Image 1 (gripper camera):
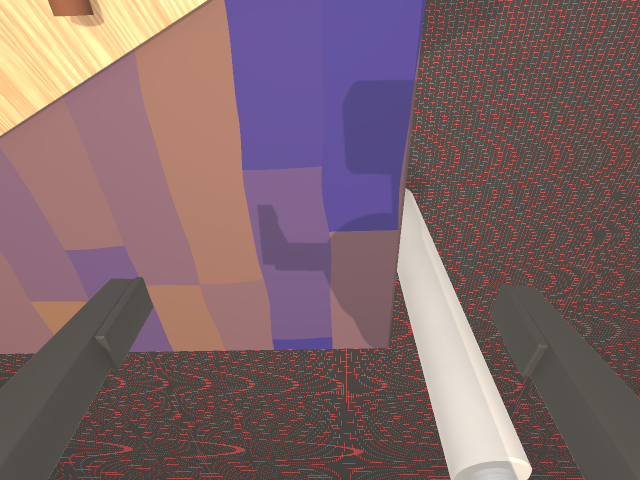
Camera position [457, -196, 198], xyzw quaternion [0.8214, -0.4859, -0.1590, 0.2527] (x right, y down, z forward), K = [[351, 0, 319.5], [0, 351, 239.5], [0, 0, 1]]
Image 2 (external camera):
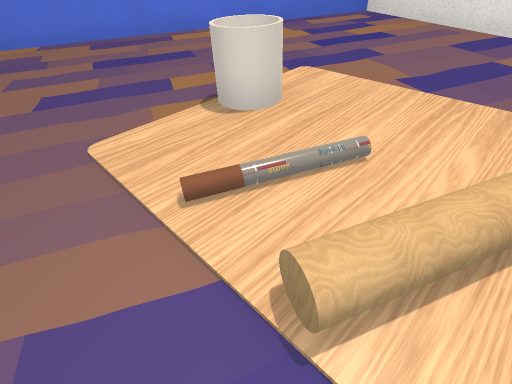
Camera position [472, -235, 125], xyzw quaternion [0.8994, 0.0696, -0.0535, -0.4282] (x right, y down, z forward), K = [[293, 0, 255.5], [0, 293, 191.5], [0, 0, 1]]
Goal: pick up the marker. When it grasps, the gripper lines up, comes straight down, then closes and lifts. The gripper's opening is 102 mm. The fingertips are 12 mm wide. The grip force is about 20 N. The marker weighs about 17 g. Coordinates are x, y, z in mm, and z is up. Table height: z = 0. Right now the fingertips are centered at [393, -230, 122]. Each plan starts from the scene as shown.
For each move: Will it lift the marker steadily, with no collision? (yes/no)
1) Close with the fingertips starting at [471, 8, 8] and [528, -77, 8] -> yes
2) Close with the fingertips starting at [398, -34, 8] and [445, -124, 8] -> yes
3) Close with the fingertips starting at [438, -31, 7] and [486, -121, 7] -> yes
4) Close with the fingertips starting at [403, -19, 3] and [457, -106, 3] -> yes
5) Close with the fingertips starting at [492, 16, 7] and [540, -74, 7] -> yes
